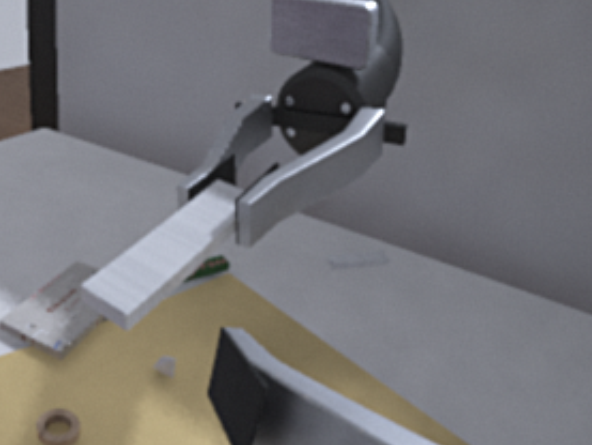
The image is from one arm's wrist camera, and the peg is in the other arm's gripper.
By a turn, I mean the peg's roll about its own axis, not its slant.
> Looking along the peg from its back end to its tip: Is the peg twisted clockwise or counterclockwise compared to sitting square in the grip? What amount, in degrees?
Counterclockwise, 10°
